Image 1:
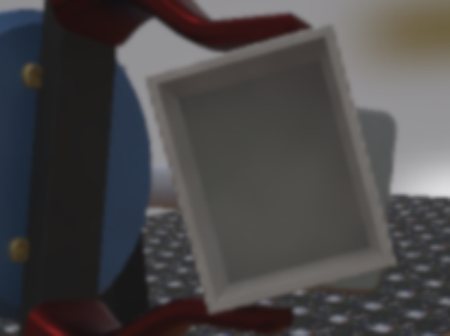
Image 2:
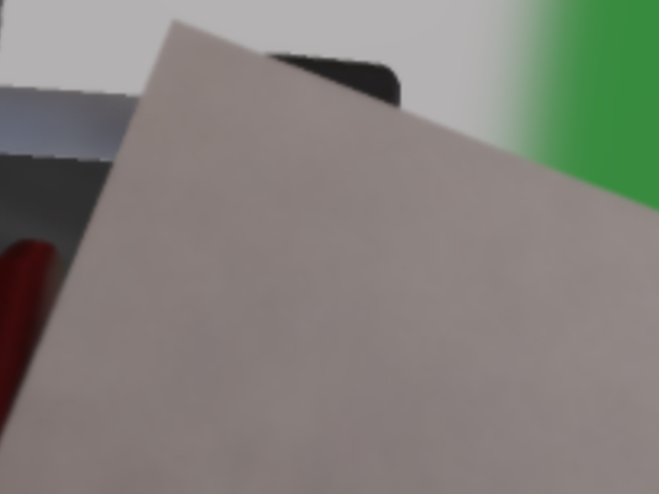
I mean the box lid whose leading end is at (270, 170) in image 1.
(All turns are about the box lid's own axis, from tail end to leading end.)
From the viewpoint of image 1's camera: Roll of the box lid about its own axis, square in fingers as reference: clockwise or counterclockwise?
counterclockwise
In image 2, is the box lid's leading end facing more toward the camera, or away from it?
away
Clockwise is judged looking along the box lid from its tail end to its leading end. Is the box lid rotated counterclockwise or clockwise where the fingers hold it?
clockwise
